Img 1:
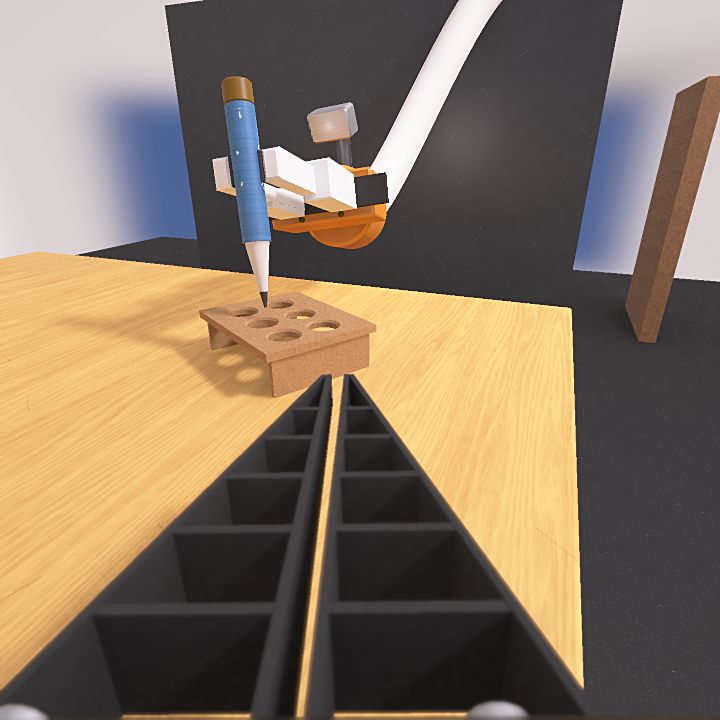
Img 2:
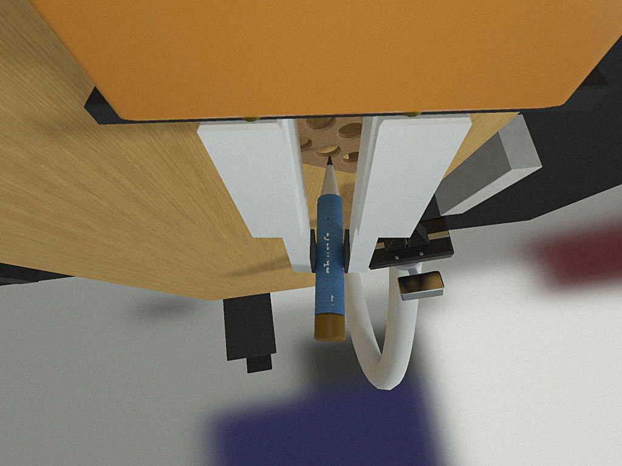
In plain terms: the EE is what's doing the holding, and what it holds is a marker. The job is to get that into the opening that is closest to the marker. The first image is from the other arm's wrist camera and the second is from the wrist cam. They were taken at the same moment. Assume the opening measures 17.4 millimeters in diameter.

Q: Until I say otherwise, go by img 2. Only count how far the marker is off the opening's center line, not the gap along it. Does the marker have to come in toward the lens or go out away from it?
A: out
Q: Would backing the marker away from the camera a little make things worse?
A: No
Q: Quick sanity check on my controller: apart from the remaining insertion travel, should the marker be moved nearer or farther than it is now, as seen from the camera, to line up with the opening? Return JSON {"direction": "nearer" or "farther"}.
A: {"direction": "farther"}
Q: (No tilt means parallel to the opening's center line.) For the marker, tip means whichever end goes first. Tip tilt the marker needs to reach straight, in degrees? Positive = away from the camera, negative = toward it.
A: -14°
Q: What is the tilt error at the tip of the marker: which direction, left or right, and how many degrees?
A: Right, 8°
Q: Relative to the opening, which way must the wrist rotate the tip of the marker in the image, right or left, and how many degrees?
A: Left, 8 degrees
